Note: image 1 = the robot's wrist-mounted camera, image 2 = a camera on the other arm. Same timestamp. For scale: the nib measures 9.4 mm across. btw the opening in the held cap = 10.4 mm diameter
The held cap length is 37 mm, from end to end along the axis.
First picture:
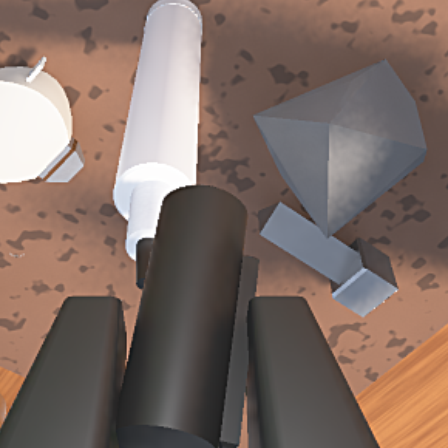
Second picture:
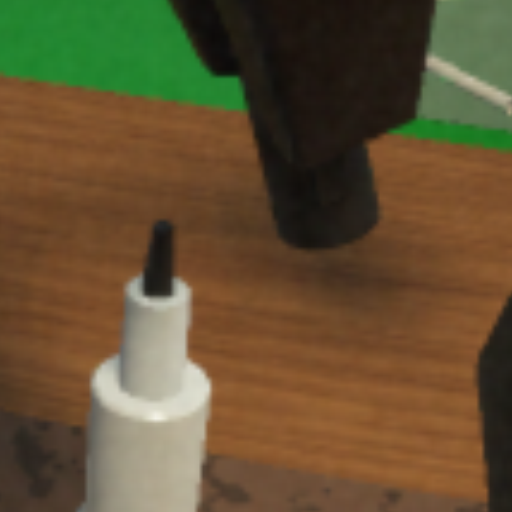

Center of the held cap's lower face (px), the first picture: (204, 210)
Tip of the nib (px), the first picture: (144, 284)
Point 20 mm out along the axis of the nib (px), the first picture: (133, 374)
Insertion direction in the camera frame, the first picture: [0.03, -0.56, 0.83]
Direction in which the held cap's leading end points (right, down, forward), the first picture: [0.15, -0.76, 0.63]
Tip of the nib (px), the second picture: (163, 225)
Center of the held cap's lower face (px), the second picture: (329, 223)
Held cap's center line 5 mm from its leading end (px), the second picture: (321, 189)
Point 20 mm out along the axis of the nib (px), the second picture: (173, 85)
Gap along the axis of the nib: 3.4 mm
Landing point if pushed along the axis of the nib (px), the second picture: (326, 245)
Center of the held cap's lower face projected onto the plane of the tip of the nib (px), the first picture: (204, 198)
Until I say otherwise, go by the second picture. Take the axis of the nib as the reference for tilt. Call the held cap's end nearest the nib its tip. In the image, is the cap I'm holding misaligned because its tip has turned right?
Yes
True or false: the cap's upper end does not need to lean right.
false
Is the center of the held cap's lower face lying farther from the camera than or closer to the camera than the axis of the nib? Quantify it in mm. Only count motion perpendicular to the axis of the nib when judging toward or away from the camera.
Closer, 0.8 mm
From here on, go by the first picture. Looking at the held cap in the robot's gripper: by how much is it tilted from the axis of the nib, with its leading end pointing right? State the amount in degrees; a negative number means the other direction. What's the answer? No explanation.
6
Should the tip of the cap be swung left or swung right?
It should be swung left.
